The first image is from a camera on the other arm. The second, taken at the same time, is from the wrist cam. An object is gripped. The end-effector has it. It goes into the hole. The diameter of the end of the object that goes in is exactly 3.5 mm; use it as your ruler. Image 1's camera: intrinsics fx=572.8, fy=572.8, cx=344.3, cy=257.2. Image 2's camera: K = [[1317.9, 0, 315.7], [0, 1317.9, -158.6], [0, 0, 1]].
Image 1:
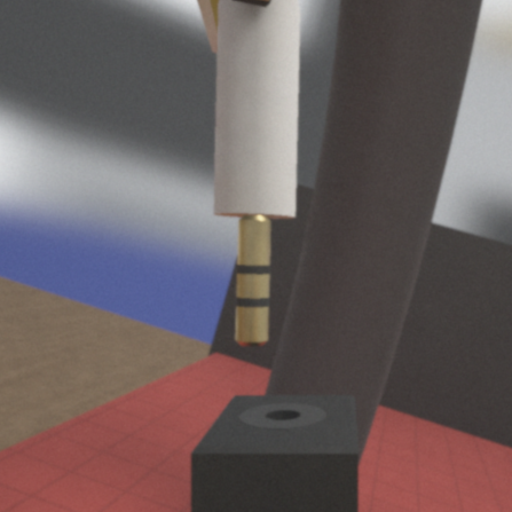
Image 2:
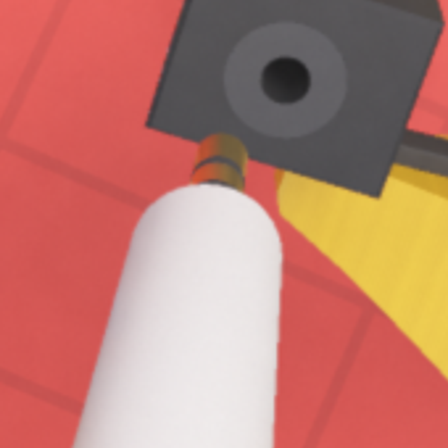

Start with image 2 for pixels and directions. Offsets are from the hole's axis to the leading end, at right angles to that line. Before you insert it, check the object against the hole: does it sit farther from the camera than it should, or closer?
Farther
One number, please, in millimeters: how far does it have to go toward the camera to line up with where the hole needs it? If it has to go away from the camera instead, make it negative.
+3 mm
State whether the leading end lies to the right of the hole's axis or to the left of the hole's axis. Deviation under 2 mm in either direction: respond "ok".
left
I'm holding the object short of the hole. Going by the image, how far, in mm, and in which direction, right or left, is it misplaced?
4 mm, left
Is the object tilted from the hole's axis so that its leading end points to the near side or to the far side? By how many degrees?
far side, 1 degree
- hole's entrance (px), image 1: (283, 415)
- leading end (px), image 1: (251, 344)
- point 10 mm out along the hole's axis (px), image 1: (282, 319)
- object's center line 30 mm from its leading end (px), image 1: (258, 68)
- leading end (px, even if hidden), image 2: (222, 154)
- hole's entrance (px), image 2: (285, 80)
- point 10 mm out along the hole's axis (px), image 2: (282, 139)
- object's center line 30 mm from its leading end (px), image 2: (177, 427)
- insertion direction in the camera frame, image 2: [0.00, -0.21, 0.98]
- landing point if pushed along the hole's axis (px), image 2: (228, 113)
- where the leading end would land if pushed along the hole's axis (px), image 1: (251, 407)
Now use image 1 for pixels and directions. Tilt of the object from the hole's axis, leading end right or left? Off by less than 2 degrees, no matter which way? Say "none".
none
